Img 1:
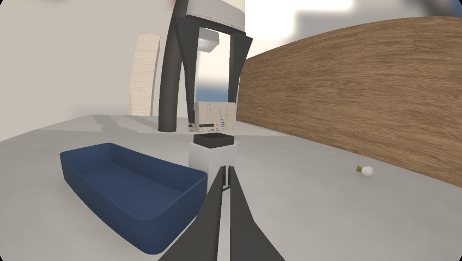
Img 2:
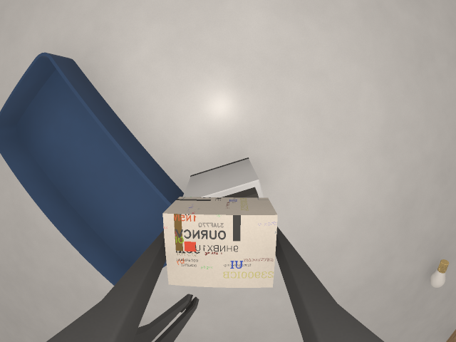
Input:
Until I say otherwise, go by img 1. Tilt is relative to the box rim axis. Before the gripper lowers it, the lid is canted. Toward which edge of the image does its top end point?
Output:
Left
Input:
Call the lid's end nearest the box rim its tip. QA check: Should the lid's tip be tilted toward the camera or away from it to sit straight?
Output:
The tip should be tilted 6° away from the camera.
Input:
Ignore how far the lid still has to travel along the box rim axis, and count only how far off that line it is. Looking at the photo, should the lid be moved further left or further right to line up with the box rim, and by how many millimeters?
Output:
Further right, 3.6 mm
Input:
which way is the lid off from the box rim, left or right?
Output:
left
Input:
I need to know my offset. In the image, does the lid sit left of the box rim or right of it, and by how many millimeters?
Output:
Left of it, 3.6 mm
